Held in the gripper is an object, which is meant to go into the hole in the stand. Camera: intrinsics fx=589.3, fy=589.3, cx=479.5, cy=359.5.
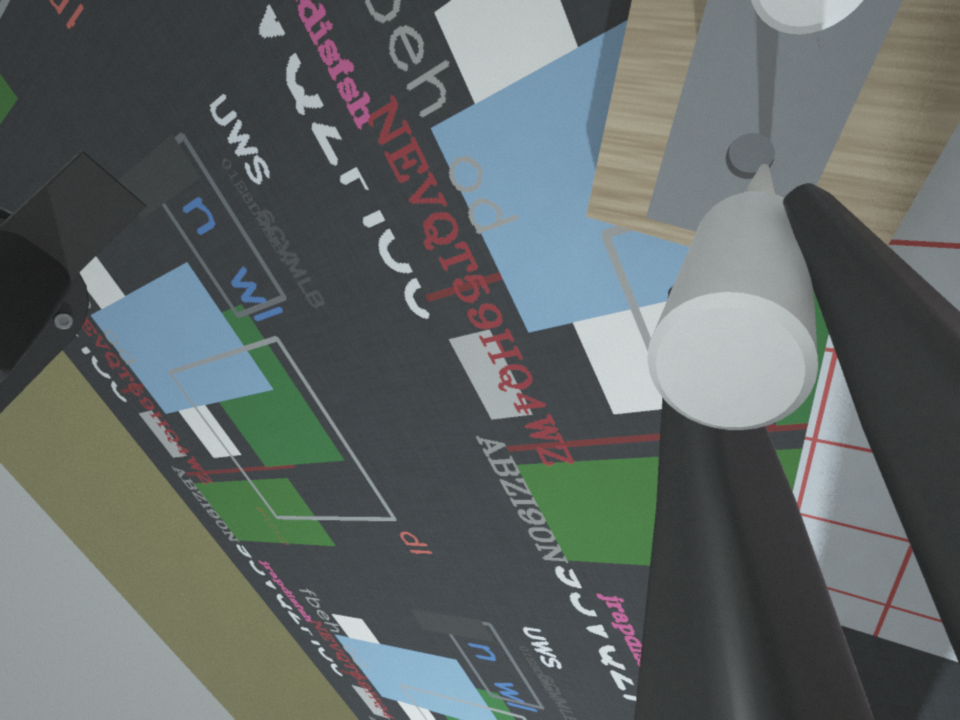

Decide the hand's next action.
Tilt the object's back end 2° to the left and 5° away from the viewer, pivoting on its tip. Shift the object 3 mm to the left and 1 mm toward the viewer. Then slide it straight in.
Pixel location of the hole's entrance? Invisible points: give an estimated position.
(749, 156)
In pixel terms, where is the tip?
(764, 168)
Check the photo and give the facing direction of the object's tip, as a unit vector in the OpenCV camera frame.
[0.42, -0.48, 0.77]
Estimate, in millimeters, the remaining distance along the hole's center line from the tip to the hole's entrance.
1 mm
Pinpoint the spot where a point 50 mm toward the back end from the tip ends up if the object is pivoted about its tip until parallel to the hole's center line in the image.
(722, 274)
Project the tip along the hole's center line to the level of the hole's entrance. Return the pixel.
(764, 166)
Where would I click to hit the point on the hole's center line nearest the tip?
(748, 158)
